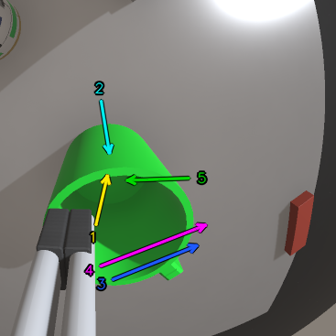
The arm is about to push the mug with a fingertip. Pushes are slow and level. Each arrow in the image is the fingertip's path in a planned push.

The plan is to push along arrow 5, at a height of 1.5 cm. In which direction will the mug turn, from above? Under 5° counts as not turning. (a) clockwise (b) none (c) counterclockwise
b
